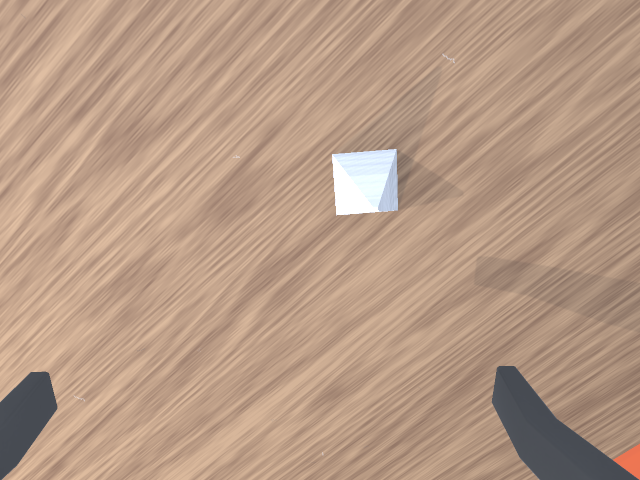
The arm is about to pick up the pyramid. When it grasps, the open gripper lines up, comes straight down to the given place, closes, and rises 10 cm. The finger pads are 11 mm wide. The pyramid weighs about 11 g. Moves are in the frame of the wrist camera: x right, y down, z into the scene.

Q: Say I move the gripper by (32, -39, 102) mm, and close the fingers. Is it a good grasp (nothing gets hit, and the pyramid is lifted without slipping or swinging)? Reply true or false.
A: false

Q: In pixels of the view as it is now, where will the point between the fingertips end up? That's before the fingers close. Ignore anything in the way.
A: (368, 233)
